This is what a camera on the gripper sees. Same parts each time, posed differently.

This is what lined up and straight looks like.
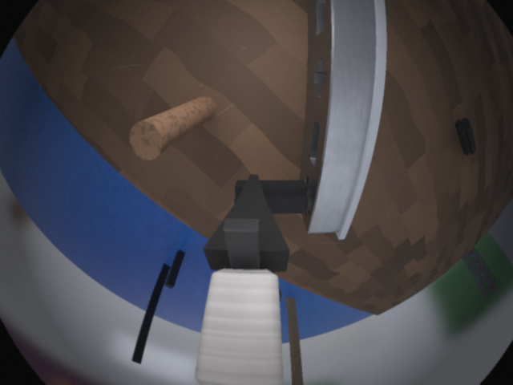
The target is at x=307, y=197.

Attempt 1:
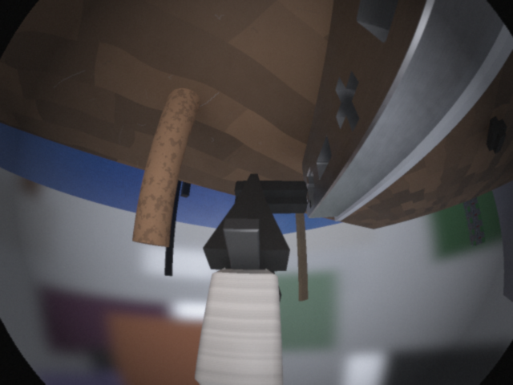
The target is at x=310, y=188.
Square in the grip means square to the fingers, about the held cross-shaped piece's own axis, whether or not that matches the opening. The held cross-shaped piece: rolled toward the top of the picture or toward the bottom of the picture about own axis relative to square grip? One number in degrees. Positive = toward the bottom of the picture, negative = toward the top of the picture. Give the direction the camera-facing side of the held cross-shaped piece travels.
10
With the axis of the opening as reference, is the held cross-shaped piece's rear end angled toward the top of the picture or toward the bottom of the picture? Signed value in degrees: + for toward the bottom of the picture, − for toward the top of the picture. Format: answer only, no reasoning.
-2
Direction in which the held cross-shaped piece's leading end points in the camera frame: [1.00, 0.00, 0.00]

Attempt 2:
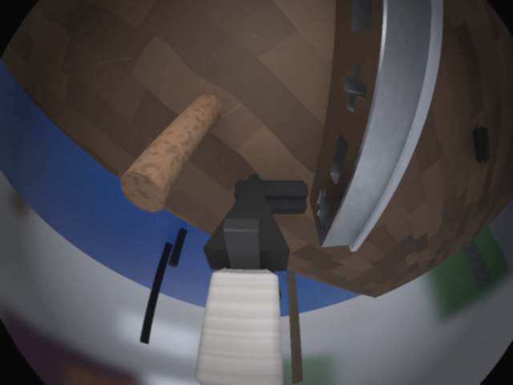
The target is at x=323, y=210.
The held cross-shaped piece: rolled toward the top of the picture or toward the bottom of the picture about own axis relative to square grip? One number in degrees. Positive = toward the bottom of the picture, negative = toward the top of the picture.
28
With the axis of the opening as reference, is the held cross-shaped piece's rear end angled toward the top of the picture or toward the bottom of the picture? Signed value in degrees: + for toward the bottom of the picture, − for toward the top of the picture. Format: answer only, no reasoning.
0
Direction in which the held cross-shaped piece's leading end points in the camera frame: [1.00, 0.00, 0.00]

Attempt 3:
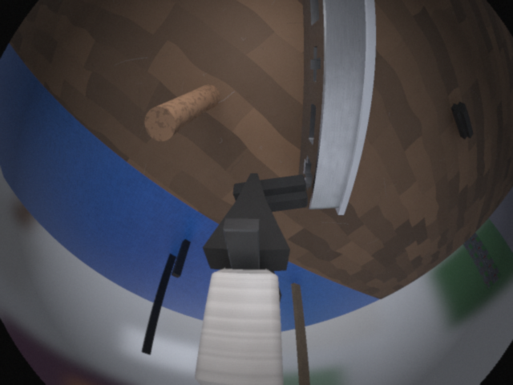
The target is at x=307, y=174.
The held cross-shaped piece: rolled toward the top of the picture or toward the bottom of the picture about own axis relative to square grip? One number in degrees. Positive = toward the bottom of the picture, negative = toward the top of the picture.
14
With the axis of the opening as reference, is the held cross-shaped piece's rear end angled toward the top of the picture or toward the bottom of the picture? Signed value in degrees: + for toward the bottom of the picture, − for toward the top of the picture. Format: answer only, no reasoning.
6
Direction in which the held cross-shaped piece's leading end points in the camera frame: [0.99, -0.13, -0.08]

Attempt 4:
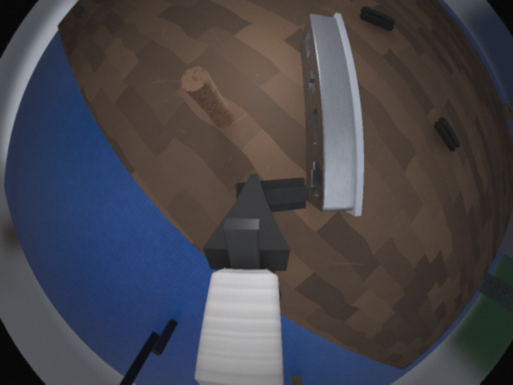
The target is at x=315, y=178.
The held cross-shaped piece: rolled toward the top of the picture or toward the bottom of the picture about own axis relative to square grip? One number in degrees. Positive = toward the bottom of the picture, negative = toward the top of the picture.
-29
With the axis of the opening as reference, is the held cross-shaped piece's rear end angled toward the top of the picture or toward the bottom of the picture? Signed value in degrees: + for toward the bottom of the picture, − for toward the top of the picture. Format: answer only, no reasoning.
5
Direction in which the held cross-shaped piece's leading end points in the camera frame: [0.99, -0.09, 0.10]

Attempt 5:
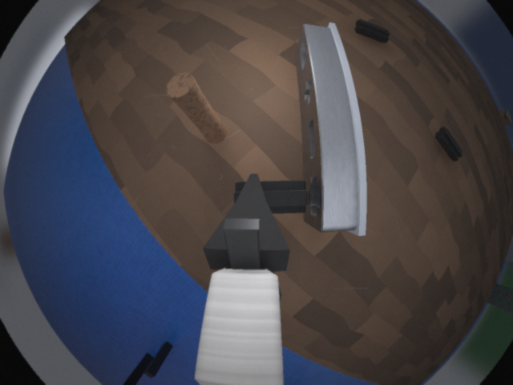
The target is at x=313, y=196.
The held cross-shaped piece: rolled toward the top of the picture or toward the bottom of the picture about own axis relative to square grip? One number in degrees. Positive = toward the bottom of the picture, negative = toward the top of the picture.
-27
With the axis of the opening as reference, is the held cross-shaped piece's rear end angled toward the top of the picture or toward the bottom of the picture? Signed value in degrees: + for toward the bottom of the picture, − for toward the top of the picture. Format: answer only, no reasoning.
1
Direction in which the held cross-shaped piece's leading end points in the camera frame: [1.00, -0.02, -0.02]

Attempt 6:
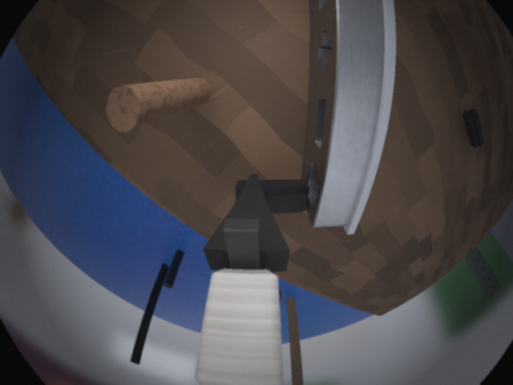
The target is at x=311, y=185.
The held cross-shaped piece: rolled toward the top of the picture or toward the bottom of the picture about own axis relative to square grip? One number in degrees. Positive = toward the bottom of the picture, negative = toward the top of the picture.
0
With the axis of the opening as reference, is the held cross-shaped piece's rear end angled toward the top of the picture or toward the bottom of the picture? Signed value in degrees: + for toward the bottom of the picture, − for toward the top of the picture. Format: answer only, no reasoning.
1
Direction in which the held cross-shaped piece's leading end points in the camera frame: [1.00, -0.02, 0.06]

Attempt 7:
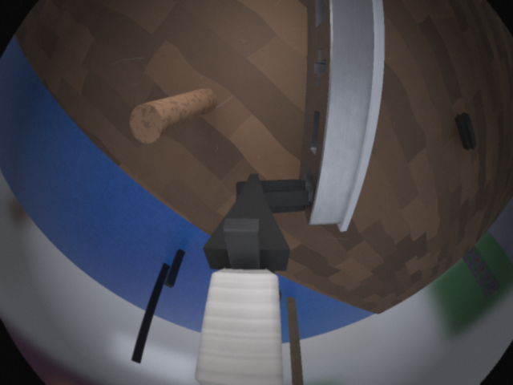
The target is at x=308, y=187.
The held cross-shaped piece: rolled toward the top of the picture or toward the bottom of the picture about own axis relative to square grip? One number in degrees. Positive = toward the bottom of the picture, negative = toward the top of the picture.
-24
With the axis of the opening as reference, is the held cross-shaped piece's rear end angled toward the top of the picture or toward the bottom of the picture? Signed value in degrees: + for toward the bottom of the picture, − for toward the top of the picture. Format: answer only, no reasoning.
3
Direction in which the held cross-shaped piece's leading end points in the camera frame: [1.00, -0.05, 0.09]
